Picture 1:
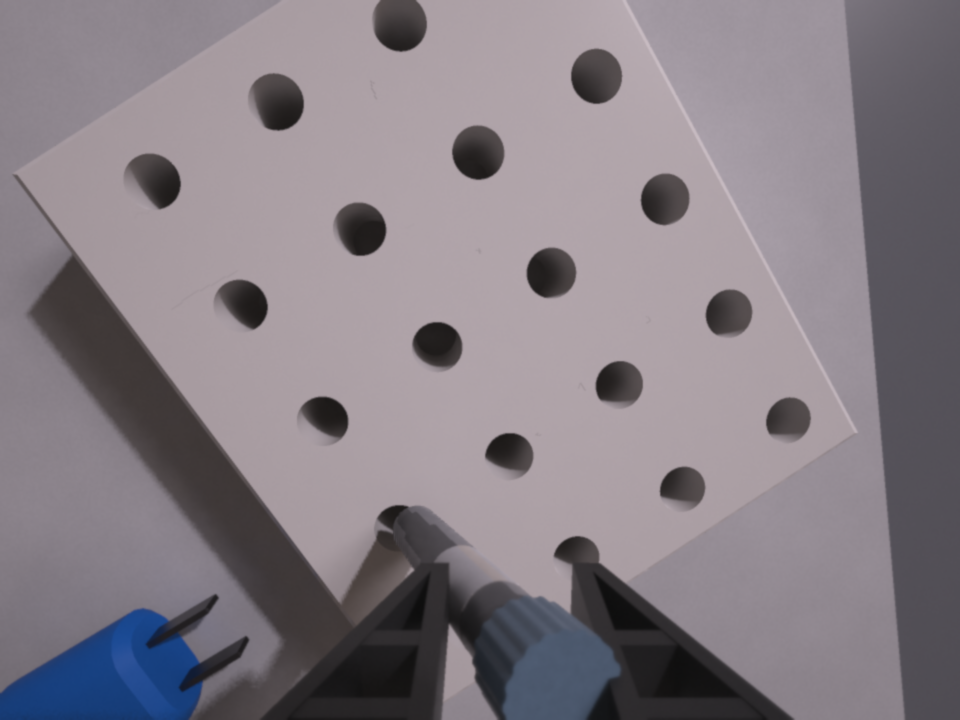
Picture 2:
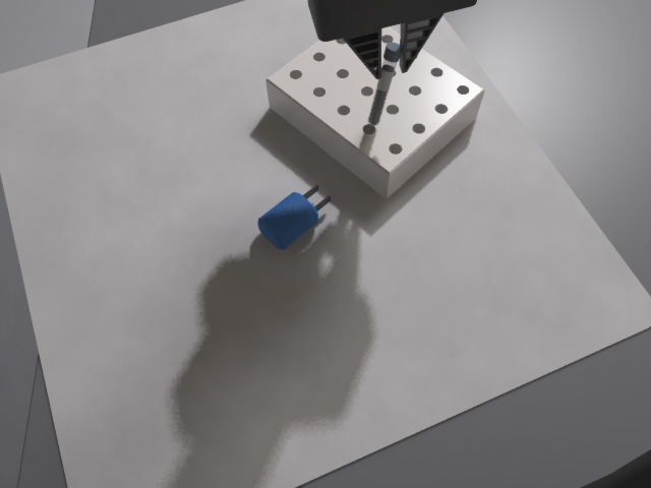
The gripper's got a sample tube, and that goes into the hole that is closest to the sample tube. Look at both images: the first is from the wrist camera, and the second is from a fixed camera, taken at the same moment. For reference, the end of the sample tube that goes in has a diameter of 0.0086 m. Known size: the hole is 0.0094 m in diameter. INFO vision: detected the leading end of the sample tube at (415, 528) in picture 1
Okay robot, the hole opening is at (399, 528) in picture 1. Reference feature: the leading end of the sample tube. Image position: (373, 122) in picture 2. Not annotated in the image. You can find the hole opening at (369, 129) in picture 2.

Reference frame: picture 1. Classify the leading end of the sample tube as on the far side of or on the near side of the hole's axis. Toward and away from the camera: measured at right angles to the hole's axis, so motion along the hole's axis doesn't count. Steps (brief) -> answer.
Picture 1: tip at (415, 528), hole at (399, 528)
Picture 2: tip at (373, 122), hole at (369, 129)
Let g be the gap along the axis, d the offset away from picture 1's camera, and s the offset to the right in picture 1
s ≈ 3.0 mm
In picture 1 it looks -0.3 mm out along the axis: 0.4 g + 0.91 d - 0.03 s = -0.3
In picture 2 it looks 4.6 mm out along the axis: 0.63 g - 0.76 d + 0.16 s = 4.6
Solving: g = 4.1 mm, d = -2.0 mm
So: Near side
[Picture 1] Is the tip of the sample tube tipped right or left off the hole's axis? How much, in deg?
Left, 12°
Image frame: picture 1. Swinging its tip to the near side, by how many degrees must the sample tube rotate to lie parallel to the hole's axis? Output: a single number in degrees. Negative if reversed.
12
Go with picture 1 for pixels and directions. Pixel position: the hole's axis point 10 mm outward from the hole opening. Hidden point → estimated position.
(395, 552)
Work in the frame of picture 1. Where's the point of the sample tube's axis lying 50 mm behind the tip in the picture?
(513, 639)
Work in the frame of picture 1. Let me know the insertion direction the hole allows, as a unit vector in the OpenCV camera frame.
[-0.09, -0.12, 0.99]
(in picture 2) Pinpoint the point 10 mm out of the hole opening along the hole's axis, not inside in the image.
(369, 120)
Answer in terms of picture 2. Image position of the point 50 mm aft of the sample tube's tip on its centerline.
(390, 62)
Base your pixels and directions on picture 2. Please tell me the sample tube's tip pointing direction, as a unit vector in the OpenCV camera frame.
[-0.17, 0.65, 0.74]
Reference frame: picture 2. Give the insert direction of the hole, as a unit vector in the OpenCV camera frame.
[0.01, 0.48, 0.88]
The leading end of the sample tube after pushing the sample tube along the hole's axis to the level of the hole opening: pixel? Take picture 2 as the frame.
(372, 126)
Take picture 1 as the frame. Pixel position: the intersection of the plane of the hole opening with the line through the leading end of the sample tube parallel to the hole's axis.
(415, 519)
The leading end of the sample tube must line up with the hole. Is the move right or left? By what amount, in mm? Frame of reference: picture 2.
Left, 2.5 mm
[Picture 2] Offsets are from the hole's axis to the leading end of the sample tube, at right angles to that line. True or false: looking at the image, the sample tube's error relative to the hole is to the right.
True
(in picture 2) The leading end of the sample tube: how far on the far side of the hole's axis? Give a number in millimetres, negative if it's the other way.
2.7
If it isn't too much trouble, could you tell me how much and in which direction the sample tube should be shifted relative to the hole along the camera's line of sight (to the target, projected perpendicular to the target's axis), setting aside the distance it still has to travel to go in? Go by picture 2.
2.7 mm toward the camera
